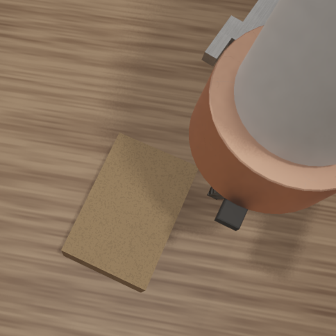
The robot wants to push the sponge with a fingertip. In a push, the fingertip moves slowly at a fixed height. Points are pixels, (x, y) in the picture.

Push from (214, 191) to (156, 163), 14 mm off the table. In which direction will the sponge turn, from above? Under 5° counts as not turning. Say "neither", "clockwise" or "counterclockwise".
counterclockwise
